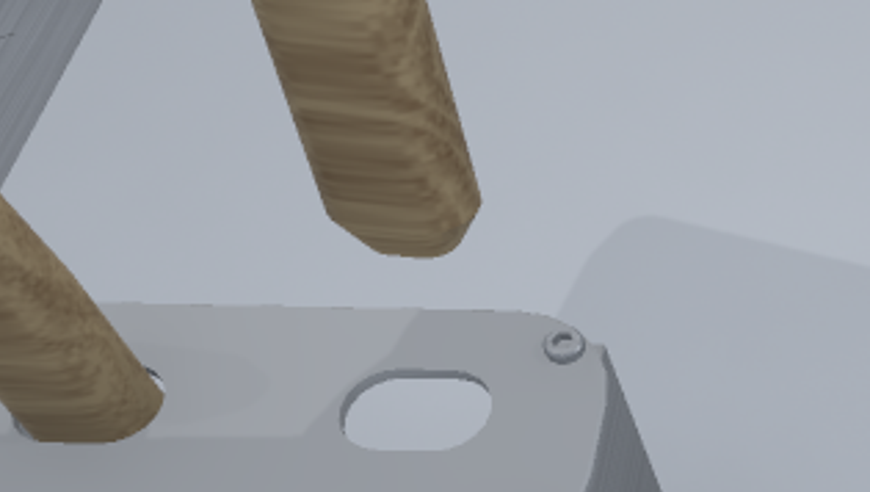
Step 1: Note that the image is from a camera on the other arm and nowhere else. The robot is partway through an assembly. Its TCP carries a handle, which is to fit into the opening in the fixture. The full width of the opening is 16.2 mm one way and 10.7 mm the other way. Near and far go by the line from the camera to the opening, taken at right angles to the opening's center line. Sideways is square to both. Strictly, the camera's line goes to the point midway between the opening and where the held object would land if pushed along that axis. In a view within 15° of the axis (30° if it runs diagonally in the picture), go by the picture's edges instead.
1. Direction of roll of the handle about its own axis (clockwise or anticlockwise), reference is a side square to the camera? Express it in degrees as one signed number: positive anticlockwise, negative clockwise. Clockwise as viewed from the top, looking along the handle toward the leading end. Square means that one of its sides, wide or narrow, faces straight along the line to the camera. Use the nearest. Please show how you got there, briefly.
Across its leading end, its midline runs from [372, 236] to [458, 245]
Square to the camera, that would run from [368, 250] to [461, 230]
So it's rolled about 33° clockwise
Answer: -33
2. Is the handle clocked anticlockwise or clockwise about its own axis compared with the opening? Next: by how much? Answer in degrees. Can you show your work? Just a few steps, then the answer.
Across its leading end, its midline runs from [372, 236] to [458, 245]
Matched to the opening, that would run from [370, 239] to [460, 241]
So it's rolled about 7° clockwise
Answer: Clockwise, 7°
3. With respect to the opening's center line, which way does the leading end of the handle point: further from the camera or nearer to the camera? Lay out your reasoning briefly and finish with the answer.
If it were straight, the handle would be seen about 47° from end-on
It's seen about 59° from end-on
Its top leans 59 - 47 = 12° further from the camera, so its leading end points nearer to the camera
Answer: Nearer
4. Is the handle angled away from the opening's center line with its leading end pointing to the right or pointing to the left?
Left
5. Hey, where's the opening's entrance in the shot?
[415, 409]
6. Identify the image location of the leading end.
[415, 240]
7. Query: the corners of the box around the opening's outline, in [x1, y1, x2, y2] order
[339, 369, 491, 451]
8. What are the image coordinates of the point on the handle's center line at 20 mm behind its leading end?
[353, 44]
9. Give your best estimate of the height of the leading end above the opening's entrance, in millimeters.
20.9 mm
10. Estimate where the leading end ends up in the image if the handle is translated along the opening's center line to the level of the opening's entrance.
[483, 377]
